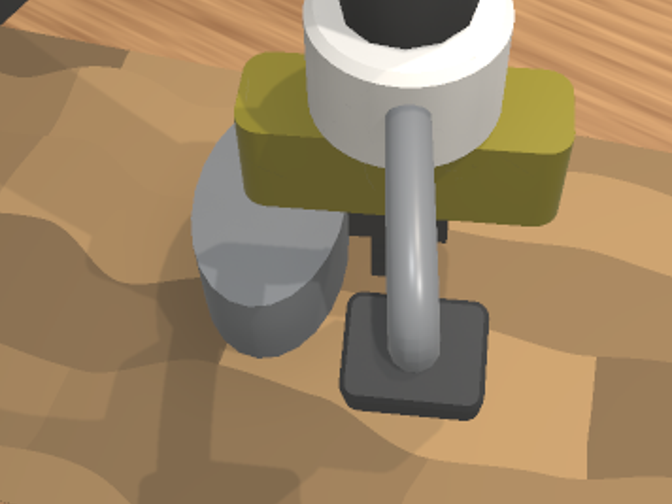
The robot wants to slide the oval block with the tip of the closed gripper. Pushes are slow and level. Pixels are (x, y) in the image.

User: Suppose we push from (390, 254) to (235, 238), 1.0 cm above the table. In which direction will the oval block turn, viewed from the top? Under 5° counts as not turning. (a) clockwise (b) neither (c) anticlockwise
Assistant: b
